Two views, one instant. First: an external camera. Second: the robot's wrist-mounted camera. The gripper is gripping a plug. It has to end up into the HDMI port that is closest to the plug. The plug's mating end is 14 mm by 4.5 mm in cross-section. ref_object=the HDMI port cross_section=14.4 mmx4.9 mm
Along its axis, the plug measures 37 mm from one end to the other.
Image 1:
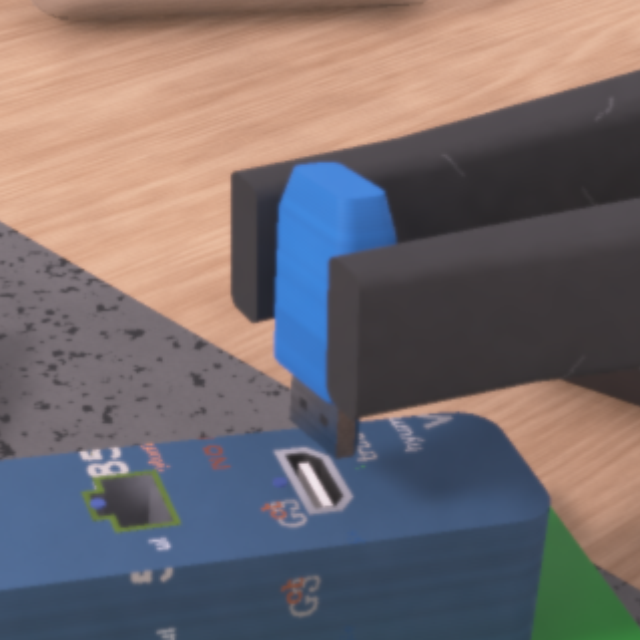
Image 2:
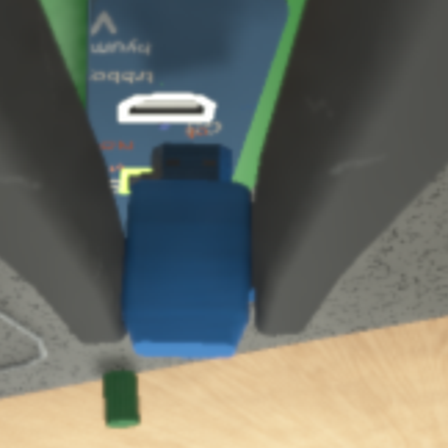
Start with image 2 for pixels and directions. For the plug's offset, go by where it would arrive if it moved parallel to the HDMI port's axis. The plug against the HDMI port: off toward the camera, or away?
away
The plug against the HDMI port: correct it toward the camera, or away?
toward the camera
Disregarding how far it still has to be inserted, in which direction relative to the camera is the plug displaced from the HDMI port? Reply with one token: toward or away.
away
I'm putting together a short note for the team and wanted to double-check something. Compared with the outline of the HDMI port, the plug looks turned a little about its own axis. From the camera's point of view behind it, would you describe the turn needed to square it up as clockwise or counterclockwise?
Clockwise
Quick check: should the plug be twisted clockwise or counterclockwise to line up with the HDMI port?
clockwise
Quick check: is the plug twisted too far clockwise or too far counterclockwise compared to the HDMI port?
counterclockwise
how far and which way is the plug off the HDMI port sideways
3.6 mm right
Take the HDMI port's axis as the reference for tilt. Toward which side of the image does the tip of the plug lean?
Right
